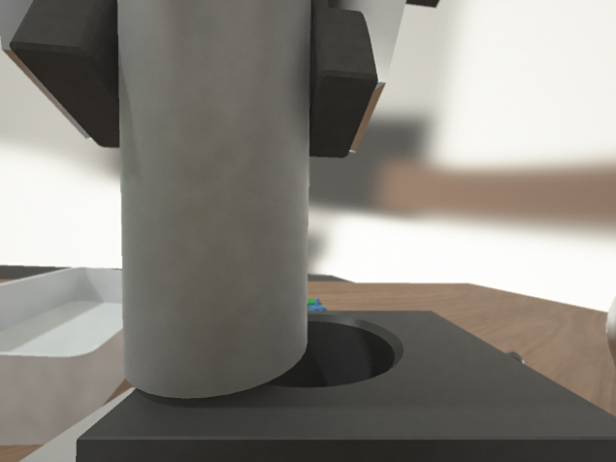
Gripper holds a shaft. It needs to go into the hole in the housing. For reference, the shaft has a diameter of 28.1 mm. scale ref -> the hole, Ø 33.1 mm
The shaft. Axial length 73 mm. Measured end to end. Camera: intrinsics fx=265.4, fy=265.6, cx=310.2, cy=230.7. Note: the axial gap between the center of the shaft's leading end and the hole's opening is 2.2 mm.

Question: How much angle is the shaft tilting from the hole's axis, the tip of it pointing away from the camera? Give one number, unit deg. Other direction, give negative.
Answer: 4
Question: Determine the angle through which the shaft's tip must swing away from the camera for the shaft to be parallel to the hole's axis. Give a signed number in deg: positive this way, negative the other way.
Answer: -4
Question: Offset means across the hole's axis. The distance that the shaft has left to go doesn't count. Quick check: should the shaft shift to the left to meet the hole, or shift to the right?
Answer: It should shift to the right.
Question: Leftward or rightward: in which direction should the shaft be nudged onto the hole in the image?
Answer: Rightward
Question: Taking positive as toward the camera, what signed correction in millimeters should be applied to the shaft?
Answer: -6.2 mm
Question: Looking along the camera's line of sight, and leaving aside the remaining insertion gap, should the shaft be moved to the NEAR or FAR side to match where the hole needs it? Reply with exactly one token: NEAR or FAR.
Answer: FAR
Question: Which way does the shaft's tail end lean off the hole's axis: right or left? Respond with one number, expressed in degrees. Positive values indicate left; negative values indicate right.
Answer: 0
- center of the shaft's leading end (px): [224, 343]
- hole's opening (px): [308, 338]
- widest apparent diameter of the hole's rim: 172 px
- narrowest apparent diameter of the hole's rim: 66 px
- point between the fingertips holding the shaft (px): [222, 117]
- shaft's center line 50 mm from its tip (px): [224, 40]
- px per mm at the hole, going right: 4.9
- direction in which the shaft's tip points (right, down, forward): [-0.01, 1.00, 0.04]
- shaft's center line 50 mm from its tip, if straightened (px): [227, 56]
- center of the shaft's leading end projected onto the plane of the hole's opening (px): [223, 356]
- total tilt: 4°
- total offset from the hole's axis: 16.6 mm
